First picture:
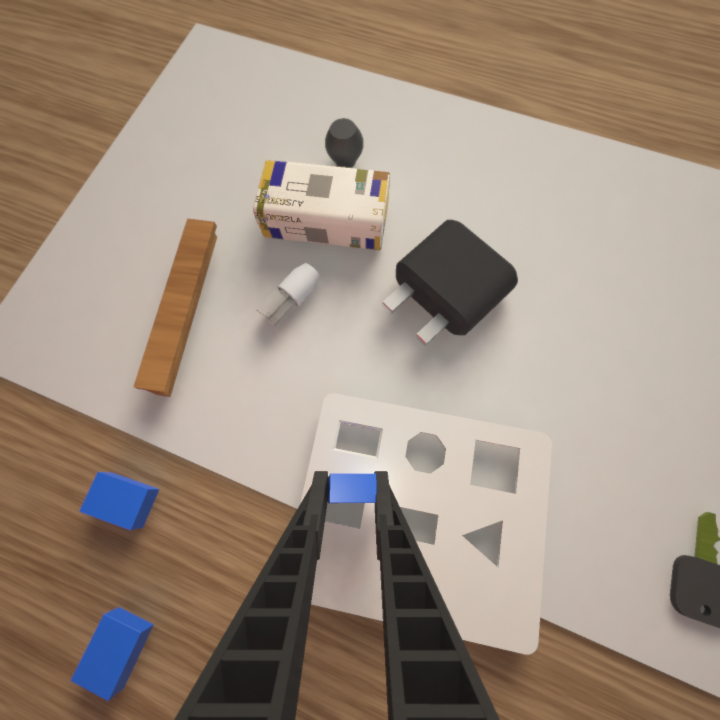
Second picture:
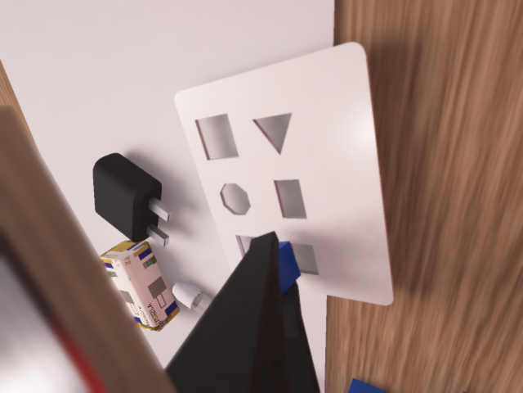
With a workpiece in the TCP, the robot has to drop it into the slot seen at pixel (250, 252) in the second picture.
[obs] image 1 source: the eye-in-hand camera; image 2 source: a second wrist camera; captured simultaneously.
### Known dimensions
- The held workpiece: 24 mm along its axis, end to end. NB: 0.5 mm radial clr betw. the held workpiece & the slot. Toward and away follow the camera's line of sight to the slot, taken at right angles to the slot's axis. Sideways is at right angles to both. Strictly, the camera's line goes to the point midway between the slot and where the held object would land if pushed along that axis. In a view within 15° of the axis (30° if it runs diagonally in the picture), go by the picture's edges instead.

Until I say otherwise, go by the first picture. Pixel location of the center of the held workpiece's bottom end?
x=348, y=490

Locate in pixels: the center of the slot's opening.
x=357, y=439

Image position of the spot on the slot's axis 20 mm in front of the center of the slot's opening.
x=355, y=433

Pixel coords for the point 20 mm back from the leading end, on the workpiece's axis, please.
x=352, y=488

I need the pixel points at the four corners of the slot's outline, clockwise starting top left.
x=340, y=422, x=380, y=430, x=375, y=456, x=334, y=448

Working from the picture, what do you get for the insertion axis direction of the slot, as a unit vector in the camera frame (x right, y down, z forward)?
[0.03, 0.29, 0.96]

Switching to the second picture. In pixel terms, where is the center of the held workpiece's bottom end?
x=286, y=258

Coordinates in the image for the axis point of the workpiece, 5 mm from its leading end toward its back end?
x=280, y=263

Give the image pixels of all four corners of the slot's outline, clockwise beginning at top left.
x=237, y=236, x=255, y=238, x=264, y=268, x=246, y=266

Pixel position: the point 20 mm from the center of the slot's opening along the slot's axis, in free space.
x=227, y=277

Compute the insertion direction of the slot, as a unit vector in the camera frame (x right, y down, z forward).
[0.51, -0.42, 0.75]

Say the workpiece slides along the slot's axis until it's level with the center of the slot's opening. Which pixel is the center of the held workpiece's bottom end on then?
x=287, y=256

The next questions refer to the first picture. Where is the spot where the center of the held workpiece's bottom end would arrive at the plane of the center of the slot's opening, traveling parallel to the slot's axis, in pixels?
x=348, y=490

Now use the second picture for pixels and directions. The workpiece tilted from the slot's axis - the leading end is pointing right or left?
Right

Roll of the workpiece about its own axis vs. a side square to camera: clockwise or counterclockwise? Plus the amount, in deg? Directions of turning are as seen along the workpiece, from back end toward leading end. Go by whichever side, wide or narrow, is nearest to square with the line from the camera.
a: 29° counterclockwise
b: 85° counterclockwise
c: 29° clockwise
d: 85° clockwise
c

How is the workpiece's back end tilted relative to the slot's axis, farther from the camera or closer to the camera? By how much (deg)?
Closer, 2°

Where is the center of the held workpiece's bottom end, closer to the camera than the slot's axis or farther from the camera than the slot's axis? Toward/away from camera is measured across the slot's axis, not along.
Closer

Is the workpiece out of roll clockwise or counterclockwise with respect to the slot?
Counterclockwise

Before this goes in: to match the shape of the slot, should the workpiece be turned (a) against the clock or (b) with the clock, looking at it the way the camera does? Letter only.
b
